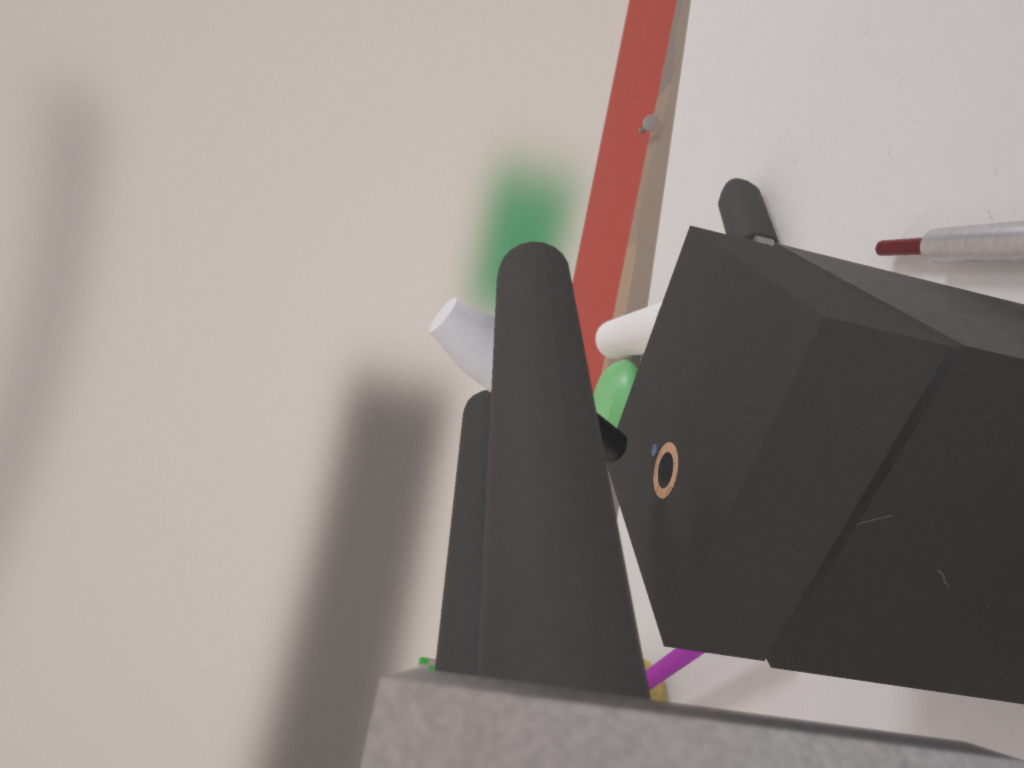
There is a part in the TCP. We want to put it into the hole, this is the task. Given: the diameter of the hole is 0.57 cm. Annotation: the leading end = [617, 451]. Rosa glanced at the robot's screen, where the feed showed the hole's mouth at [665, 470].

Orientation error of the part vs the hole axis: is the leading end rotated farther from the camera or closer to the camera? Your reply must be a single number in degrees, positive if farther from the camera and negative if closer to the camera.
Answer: 18
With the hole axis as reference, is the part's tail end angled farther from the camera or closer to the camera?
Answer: closer
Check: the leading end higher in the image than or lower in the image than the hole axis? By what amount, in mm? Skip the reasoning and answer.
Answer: higher, 2 mm
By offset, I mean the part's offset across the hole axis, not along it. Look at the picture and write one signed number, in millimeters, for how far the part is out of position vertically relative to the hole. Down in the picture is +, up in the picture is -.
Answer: -2 mm
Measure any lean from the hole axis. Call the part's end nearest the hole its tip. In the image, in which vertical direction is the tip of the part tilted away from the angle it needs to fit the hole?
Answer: Down
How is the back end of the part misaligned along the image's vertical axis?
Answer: Tilted up
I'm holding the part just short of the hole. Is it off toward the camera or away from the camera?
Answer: It's off away from the camera.
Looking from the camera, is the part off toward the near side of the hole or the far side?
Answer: Far side
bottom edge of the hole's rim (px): [662, 488]
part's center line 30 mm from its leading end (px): [469, 335]
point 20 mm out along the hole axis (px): [539, 446]
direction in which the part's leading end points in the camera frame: [0.74, 0.57, 0.36]
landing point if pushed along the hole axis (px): [661, 459]
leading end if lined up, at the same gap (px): [619, 461]
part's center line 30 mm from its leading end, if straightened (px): [425, 414]
